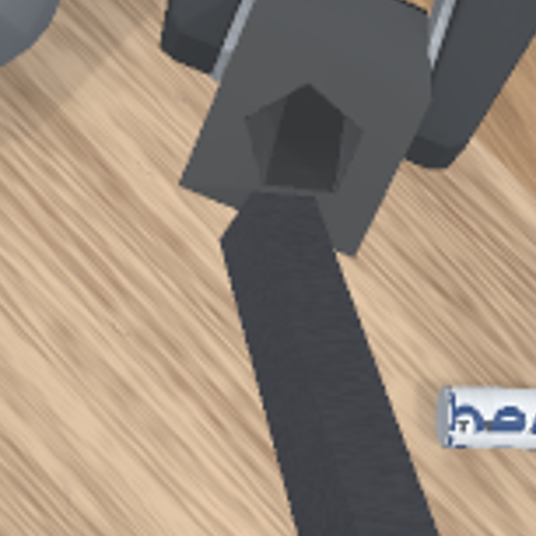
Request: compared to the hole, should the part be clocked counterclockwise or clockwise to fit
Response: clockwise
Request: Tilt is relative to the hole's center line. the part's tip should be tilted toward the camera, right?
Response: no
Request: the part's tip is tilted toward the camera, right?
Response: yes
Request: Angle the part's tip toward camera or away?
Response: away
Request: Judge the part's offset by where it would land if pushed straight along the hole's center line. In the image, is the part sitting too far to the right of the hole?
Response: No
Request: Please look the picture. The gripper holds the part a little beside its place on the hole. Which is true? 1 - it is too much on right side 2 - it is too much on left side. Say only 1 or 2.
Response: 2
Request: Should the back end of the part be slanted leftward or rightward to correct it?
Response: It should be slanted leftward.
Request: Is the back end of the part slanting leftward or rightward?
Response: It slants rightward.
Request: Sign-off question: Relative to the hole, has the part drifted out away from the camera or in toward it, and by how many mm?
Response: Out away from the camera, 7 mm
